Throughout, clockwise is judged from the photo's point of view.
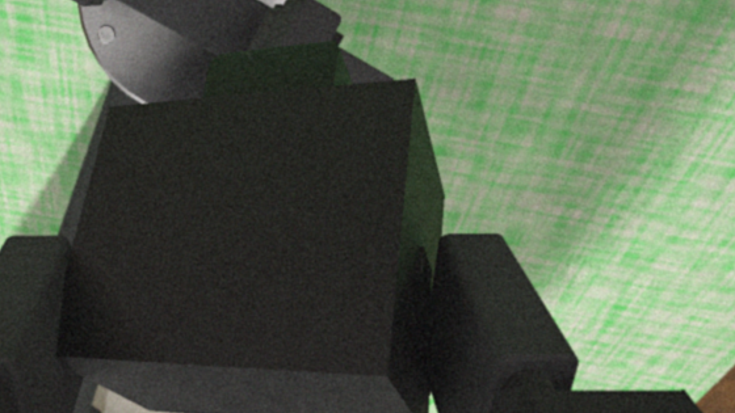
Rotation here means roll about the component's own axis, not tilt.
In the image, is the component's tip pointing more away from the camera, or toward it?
Away

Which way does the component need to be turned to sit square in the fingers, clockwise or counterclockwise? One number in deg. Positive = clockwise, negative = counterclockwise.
20.1
